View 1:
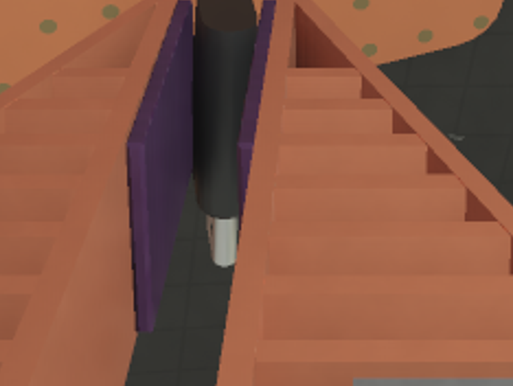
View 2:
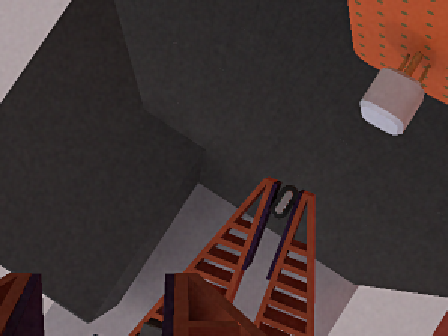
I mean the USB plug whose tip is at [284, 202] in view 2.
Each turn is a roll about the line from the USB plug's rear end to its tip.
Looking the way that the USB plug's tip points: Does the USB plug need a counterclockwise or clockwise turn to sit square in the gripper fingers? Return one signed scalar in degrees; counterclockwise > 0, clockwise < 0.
-11.8

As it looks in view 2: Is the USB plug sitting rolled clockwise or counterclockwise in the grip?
Clockwise
